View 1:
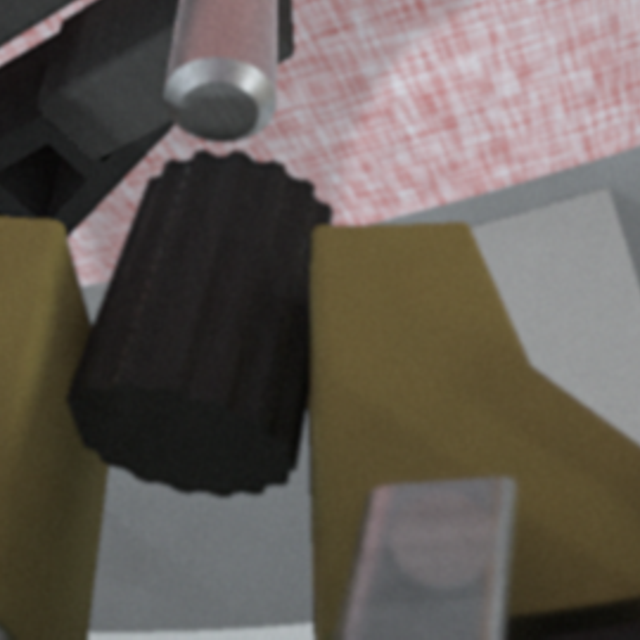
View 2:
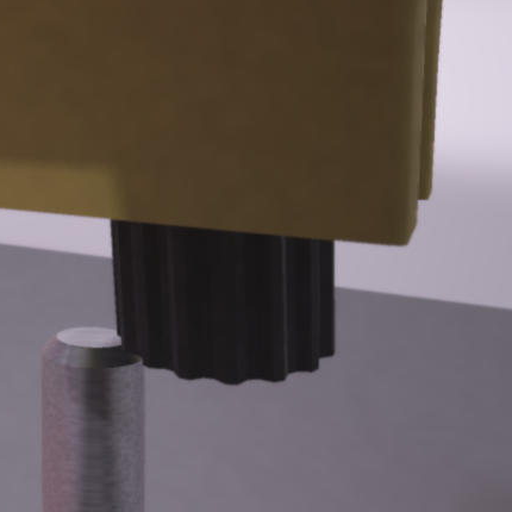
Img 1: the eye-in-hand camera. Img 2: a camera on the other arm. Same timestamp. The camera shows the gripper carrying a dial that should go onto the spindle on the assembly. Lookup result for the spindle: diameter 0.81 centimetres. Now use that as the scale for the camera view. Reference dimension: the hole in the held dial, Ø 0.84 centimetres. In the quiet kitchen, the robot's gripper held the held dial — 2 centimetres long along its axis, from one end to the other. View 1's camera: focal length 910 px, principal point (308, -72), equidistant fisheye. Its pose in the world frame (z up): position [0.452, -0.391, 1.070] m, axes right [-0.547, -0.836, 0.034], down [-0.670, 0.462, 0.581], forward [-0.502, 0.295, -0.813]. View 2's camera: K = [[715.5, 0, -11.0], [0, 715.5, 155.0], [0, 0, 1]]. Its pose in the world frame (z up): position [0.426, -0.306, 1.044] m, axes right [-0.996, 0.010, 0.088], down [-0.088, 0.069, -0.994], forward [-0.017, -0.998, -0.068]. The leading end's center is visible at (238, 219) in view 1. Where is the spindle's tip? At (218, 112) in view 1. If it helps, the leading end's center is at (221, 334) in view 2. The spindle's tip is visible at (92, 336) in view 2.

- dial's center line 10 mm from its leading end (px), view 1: (210, 324)
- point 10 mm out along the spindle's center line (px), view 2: (92, 210)
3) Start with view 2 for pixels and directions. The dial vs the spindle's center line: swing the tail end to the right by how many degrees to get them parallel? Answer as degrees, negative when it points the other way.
2.8
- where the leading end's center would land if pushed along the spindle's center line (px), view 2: (221, 353)
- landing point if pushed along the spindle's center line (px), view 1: (239, 206)
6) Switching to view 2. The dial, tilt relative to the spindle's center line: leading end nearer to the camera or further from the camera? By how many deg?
further, 8.9°
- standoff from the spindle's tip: 1.4 mm
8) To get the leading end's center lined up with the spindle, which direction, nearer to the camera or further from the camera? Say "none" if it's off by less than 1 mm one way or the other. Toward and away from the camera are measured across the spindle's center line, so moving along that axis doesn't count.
further
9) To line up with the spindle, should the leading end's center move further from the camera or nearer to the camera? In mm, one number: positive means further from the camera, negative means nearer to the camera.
2.4
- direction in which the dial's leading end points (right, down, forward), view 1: [0.14, -0.50, 0.86]
